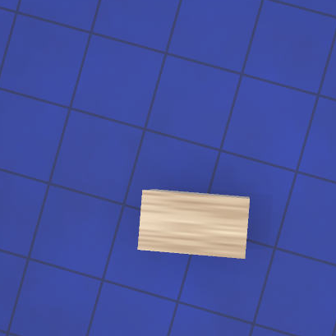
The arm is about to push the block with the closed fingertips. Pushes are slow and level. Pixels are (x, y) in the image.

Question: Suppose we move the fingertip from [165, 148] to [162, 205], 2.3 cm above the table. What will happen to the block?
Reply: It slides, and turns counterclockwise by about 20° (seen from above).
